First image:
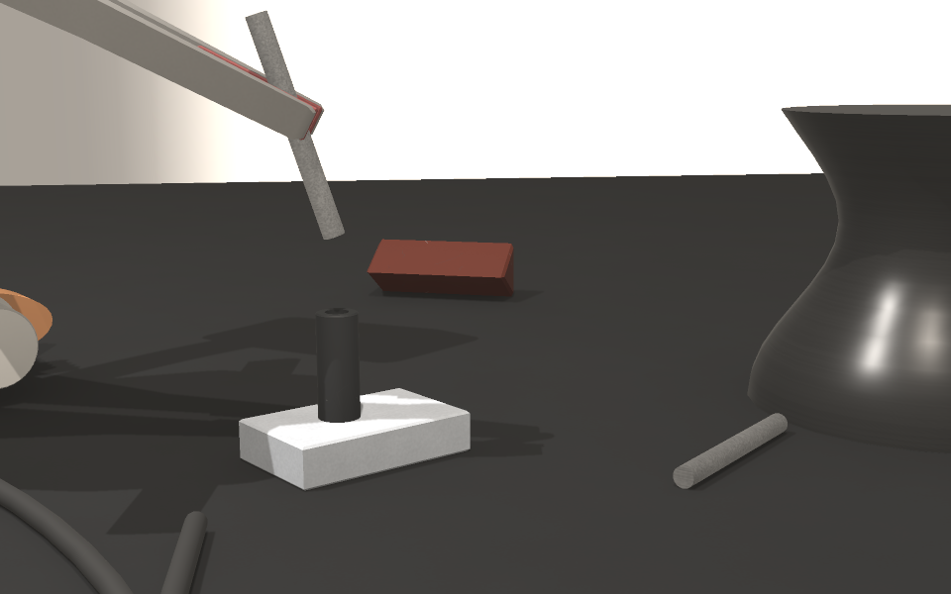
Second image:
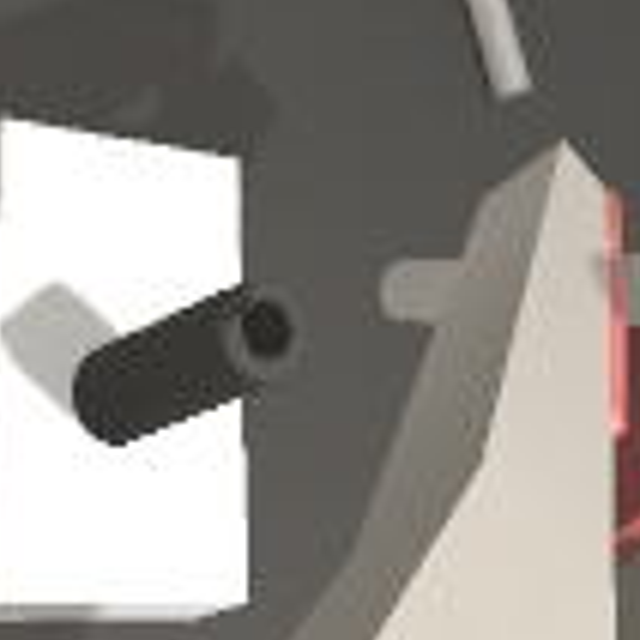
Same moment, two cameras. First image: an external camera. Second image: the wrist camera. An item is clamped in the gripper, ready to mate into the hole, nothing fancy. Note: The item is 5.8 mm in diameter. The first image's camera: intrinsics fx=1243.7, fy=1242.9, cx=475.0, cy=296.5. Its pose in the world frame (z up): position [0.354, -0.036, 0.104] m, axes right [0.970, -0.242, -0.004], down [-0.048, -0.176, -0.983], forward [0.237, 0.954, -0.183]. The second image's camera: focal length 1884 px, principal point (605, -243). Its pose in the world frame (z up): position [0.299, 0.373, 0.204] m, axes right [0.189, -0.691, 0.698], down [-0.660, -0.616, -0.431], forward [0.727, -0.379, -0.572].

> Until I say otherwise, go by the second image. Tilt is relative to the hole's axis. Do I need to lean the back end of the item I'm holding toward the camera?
No.

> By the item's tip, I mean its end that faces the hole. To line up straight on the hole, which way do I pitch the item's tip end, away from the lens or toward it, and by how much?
Toward the lens, 14°

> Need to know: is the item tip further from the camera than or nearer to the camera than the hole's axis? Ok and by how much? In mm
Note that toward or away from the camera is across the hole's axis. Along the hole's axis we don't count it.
1.1 mm further

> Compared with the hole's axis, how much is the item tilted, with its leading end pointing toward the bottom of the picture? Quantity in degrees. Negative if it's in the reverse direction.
-11

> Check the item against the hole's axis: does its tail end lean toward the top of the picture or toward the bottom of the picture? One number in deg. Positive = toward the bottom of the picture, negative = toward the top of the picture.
11

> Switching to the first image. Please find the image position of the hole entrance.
(336, 311)

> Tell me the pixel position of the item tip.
(334, 235)

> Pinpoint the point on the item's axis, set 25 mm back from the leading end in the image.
(301, 144)

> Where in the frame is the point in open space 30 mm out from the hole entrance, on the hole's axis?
(333, 198)

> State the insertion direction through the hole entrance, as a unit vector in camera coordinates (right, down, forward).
[0.00, 0.98, 0.18]

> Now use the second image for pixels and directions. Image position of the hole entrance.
(266, 329)

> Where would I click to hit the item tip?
(405, 290)

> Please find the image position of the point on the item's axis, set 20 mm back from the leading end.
(518, 290)

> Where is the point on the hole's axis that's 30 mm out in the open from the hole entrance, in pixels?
(453, 248)

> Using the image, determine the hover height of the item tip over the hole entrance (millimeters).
20.5

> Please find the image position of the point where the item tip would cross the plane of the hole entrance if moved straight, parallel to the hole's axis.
(281, 343)

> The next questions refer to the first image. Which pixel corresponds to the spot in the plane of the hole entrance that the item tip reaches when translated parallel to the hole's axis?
(336, 313)

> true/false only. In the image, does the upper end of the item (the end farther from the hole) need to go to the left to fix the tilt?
false

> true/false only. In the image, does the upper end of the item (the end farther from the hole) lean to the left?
true
